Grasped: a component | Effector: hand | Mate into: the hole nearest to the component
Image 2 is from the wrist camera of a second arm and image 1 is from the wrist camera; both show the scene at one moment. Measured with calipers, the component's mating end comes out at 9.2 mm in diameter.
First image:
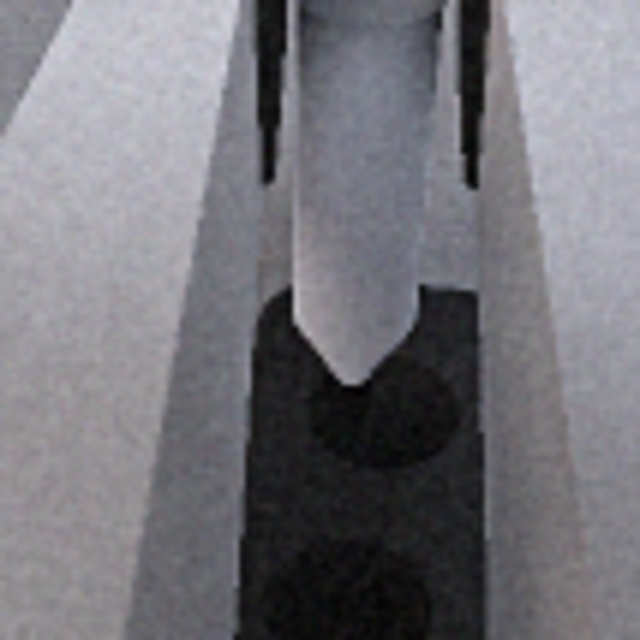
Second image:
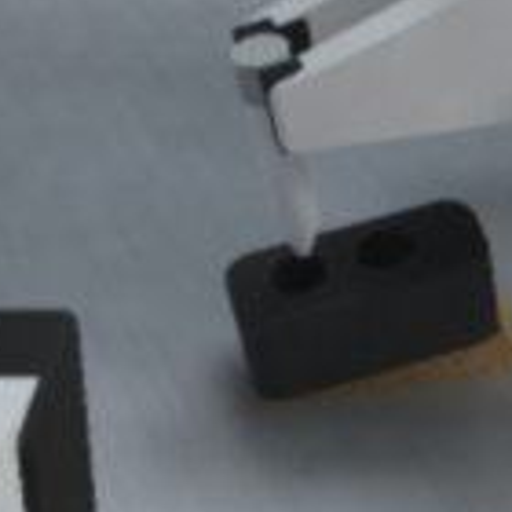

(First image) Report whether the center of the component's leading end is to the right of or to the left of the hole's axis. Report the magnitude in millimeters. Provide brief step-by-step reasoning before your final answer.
Tip at (351, 373), hole at (382, 408)
Gap along the axis ≈ 7.0 mm
Pushed straight in, it lands at (351, 425)
Its miss has a component of 30.9 px to the left
Scale that way ≈ 12.37 px/mm
Offset = 30.9 / 12.37 = 2.5 mm
Final answer: 2.5 mm left
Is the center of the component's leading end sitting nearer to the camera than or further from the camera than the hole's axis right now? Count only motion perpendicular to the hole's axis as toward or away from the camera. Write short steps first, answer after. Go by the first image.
The first image: tip at (351, 373), hole at (382, 408)
The second image: tip at (304, 252), hole at (297, 273)
Let g be the gap along the axis, d the offset away from the first image's camera, and s the offset to the right in the first image
s ≈ -2.5 mm
In the first image it looks 2.7 mm out along the axis: 0.61 g + 0.79 d + 0.01 s = 2.7
In the second image it looks 3.9 mm out along the axis: 0.76 g - 0.11 d + 0.64 s = 3.9
Solving: g = 7.0 mm, d = -1.9 mm
Final answer: nearer
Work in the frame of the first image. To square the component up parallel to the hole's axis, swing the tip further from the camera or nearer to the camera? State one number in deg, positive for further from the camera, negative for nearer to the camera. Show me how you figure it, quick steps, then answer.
Tip at (351, 373)
30 mm back along its center line: (365, 94)
If it were straight, that would be at (353, 88)
The difference has a component of 5.6 px nearer to the camera
At about 9.89 px/mm, that's 5.6 / 9.89 = 0.6 mm
Its back end leans asin(0.6 / 30) = 1° that way, so its tip points further from the camera
Final answer: -1
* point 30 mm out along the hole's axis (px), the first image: (390, 146)
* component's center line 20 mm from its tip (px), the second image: (287, 176)
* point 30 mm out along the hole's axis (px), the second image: (270, 162)
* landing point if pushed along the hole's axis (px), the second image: (309, 276)
